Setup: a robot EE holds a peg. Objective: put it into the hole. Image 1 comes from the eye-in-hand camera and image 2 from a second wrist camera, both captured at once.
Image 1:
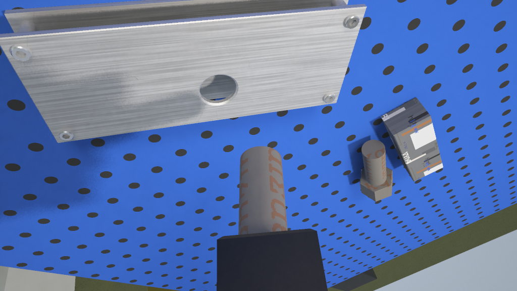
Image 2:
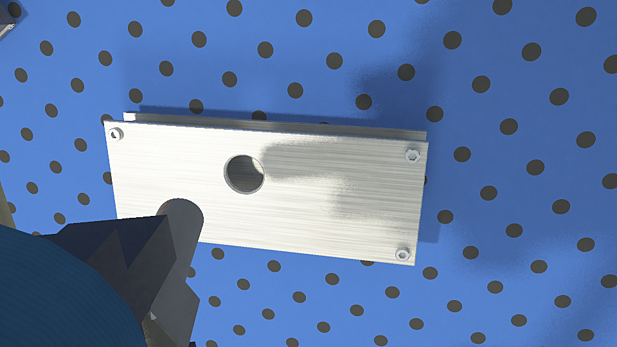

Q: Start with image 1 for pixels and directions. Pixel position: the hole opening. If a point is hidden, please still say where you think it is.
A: (218, 90)
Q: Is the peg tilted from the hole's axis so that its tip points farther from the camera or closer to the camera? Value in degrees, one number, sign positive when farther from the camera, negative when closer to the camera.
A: 7
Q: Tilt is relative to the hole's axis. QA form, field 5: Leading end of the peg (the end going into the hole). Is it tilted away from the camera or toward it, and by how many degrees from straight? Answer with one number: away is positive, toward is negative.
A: 7°
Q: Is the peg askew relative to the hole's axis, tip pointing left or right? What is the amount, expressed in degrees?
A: right, 13°
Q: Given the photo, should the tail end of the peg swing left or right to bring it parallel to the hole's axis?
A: right
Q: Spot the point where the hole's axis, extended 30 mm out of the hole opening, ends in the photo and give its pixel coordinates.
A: (232, 141)
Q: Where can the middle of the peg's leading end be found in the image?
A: (260, 160)
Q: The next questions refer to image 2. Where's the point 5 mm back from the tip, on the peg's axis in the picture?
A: (177, 226)
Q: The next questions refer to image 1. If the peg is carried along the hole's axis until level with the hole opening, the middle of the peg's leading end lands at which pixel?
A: (236, 86)
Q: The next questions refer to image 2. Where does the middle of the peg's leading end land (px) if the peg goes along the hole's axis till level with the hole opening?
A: (225, 175)
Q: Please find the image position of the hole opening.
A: (243, 174)
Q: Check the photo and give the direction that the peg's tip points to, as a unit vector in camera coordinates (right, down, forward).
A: [-0.05, -0.41, 0.91]
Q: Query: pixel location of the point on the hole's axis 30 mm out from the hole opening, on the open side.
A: (216, 203)
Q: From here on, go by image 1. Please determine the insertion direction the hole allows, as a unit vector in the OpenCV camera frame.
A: [-0.25, -0.76, 0.61]
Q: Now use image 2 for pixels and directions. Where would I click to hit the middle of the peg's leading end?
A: (180, 218)
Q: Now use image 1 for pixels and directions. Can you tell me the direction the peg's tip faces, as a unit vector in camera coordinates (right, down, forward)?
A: [-0.02, -0.73, 0.69]
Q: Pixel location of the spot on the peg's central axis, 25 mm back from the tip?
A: (262, 219)
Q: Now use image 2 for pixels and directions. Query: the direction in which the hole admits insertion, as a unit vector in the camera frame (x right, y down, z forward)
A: [0.19, -0.34, 0.92]
